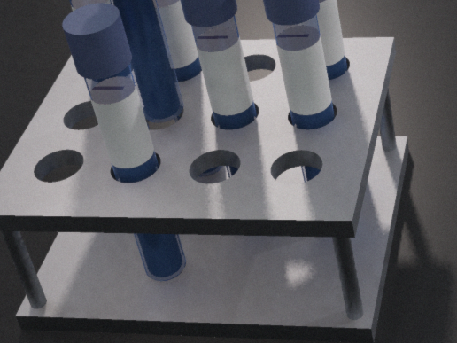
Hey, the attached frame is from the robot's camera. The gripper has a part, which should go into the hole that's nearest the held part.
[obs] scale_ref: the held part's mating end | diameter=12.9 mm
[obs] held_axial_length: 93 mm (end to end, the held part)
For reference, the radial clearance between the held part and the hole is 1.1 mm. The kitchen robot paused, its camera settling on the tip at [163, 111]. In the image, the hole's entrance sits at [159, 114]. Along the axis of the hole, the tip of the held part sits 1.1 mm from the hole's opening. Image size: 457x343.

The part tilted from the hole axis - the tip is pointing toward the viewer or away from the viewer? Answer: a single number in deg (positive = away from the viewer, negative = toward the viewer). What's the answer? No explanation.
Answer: 0
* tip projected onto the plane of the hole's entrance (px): [164, 114]
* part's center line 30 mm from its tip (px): [141, 31]
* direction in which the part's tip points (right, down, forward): [0.14, 0.83, 0.55]
